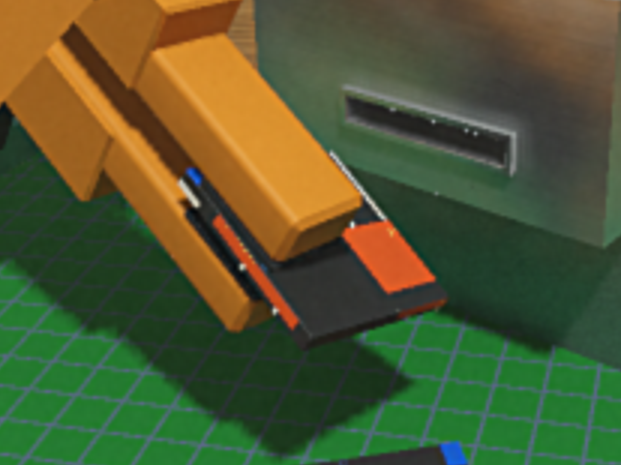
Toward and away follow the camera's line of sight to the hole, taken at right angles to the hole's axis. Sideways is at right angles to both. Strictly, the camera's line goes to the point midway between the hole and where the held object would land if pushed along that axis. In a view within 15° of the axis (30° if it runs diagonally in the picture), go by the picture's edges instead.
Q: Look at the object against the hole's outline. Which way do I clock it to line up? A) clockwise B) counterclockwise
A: B

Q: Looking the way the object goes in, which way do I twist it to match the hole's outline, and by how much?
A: Counterclockwise, 32°

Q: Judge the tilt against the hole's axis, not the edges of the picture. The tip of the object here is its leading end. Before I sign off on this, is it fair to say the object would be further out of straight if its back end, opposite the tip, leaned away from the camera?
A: No

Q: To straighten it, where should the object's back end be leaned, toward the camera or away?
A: It should be leaned away from the camera.

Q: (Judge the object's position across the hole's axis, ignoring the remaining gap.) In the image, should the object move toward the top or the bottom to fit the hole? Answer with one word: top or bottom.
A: top

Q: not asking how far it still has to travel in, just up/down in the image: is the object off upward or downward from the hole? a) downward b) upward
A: a

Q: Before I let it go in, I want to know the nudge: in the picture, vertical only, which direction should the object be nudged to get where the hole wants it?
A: Up

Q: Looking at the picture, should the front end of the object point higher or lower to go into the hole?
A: higher

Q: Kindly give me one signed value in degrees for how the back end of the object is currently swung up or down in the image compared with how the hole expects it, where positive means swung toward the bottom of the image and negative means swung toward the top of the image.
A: -12°

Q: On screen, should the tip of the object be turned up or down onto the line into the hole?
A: up
